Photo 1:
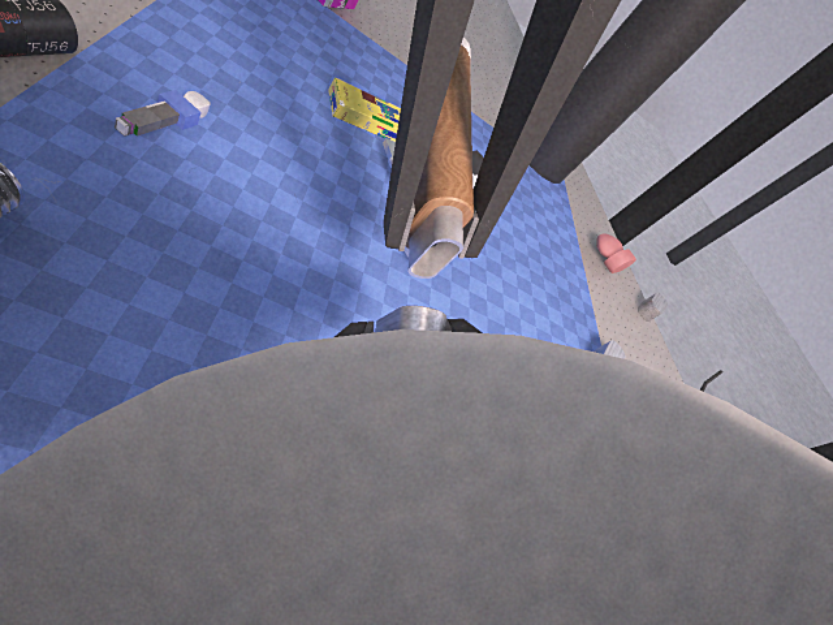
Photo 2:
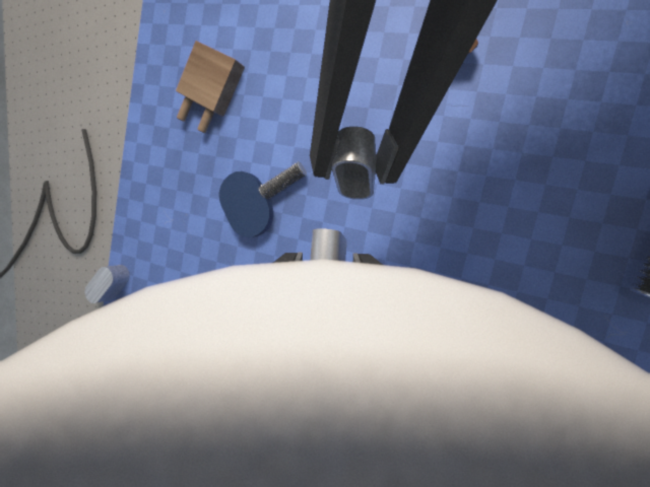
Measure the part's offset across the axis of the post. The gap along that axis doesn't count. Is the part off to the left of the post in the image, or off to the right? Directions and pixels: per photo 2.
It's off to the right.

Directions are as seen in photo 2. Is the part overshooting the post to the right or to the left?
right

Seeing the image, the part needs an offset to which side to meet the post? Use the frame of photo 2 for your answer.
The left

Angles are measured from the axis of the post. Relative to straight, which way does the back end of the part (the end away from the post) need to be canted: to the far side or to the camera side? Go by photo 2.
Camera side

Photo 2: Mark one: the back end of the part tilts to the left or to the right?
right

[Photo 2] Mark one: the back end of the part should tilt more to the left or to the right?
left

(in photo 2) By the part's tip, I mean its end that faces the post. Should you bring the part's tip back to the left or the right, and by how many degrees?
The right, 3°
